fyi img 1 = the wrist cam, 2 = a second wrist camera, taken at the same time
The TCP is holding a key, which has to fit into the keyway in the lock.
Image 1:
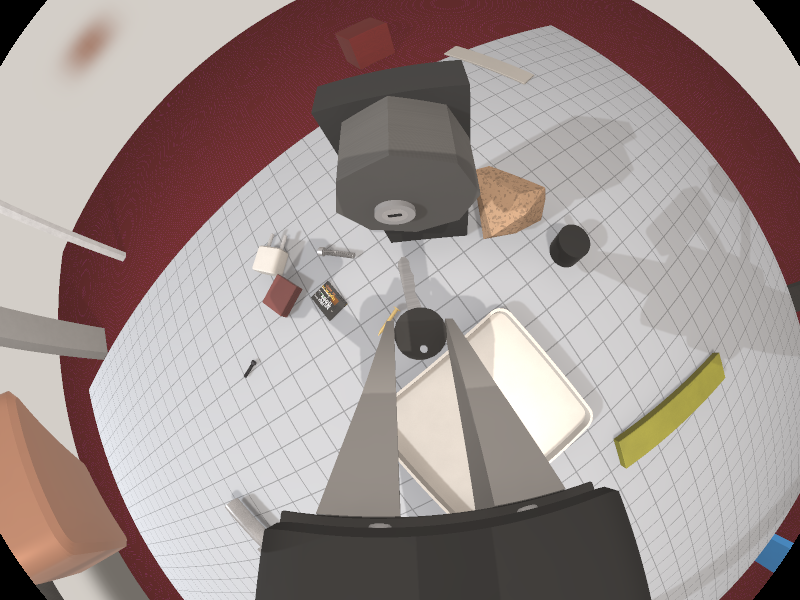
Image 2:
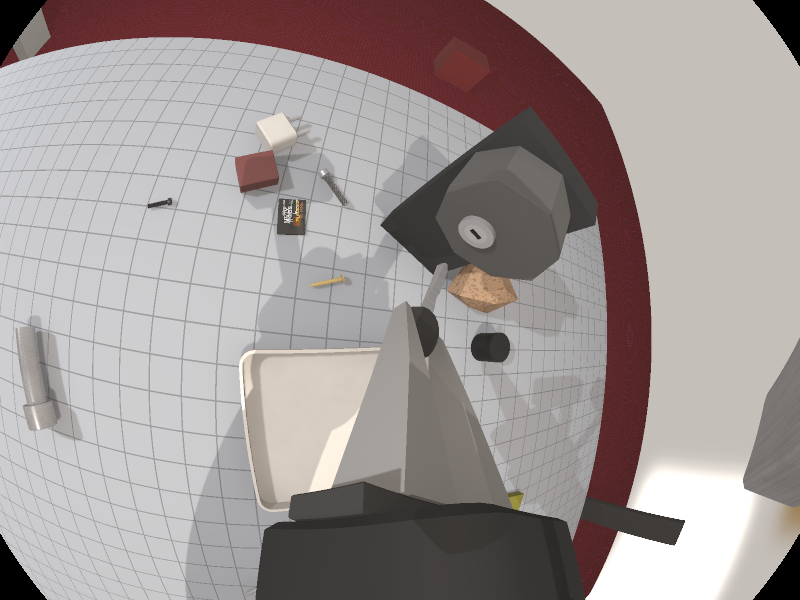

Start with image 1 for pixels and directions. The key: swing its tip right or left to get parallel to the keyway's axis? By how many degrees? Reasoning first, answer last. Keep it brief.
Tip at [403, 257]
50 mm back along its center line: [424, 352]
If it were straight, that would be at [406, 355]
The difference has a component of 17.6 px right
At about 2.06 px/mm, that's 17.6 / 2.06 = 8.5 mm
Its tail end leans asin(8.5 / 50) = 10° that way, so its tip points left
=> right, 10 degrees
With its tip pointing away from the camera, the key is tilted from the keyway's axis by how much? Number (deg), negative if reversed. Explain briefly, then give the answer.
If it were straight, the key would be seen about 70° from end-on
It's seen about 67° from end-on
Its tail end leans 70 - 67 = 3° towards the camera, so its tip points away from the camera
=> 3
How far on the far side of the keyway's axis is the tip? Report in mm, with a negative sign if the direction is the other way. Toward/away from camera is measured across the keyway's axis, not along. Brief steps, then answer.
Image 1: tip at [403, 257], keyway at [394, 215]
Image 2: tip at [444, 264], keyway at [475, 234]
Let g be the gap along the axis, d the offset away from image 1's camera, and s the offset to the right in image 1
s ≈ 3.2 mm
In image 1 it looks 22.2 mm out along the axis: 0.88 g + 0.47 d - 0.01 s = 22.2
In image 2 it looks -6.2 mm across the axis (right is positive): -0.58 d + 0.81 s = -6.2
Solving: g = 17.2 mm, d = 15.2 mm
=> 15.2
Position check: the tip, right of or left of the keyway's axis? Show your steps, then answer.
Tip at [403, 257], keyway at [394, 215]
Gap along the axis ≈ 17.2 mm
Pushed straight in, it lands at [401, 228]
Its miss has a component of 6.2 px right
Scale that way ≈ 1.94 px/mm
Offset = 6.2 / 1.94 = 3.2 mm
=> right
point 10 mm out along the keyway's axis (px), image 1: [395, 233]
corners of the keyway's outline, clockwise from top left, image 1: [387, 215], [401, 213], [402, 215], [388, 217]
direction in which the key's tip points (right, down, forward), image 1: [-0.21, -0.95, 0.25]
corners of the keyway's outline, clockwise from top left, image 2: [469, 230], [473, 228], [481, 238], [478, 239]
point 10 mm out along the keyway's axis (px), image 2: [468, 247]
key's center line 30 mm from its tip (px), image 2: [425, 313]
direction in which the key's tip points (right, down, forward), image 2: [0.37, -0.87, 0.33]
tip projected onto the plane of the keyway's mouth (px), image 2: [458, 242]
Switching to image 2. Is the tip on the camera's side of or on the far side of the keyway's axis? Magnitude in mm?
far side, 14.3 mm
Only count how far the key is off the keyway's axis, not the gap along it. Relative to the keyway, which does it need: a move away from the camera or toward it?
toward
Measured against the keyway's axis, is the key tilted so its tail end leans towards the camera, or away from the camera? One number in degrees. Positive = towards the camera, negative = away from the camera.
-3
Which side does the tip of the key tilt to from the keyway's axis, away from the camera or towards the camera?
towards
